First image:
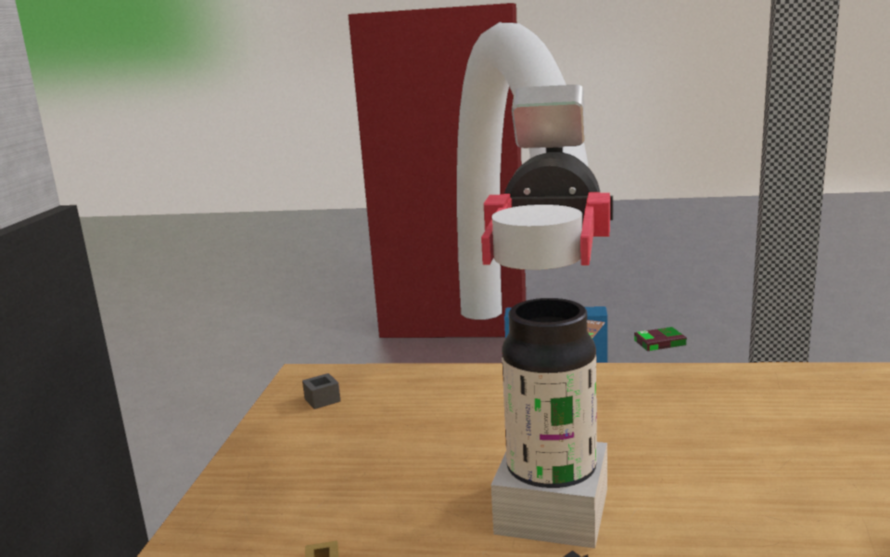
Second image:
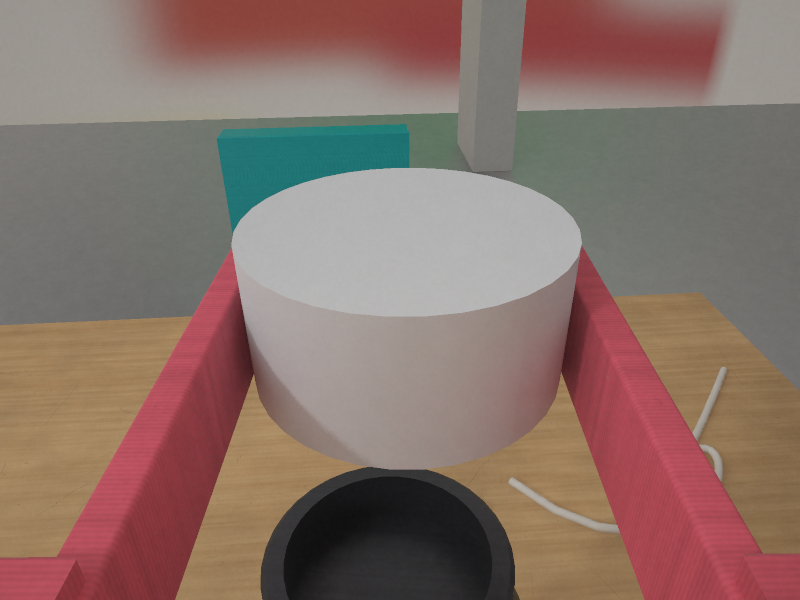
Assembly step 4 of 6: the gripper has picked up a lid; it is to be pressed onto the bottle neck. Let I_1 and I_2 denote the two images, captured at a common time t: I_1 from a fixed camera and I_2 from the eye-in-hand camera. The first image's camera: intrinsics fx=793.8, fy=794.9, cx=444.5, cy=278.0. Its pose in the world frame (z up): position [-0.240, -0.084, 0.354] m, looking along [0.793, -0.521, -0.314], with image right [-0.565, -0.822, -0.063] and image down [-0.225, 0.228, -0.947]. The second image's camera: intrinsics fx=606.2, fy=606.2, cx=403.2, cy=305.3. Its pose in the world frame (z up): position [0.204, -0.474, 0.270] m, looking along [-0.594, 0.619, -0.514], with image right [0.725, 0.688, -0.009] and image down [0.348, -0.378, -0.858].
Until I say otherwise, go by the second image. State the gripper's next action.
Shift the lid 5 mm left and 12 mm towards the camera. Then slide it straight on.
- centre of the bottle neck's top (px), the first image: (547, 310)
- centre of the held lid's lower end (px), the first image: (537, 256)
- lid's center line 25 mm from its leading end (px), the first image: (536, 219)
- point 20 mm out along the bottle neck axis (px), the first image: (546, 282)
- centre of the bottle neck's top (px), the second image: (388, 554)
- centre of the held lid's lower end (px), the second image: (407, 358)
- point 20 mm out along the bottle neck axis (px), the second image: (385, 487)
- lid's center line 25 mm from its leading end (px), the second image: (406, 240)
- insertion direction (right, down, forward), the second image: [0.01, 0.86, 0.51]
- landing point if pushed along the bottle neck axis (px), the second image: (408, 508)
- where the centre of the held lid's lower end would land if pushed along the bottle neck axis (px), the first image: (539, 316)
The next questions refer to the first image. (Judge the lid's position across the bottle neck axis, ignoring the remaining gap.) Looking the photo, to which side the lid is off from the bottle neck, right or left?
Left
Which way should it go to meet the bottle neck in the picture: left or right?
Right
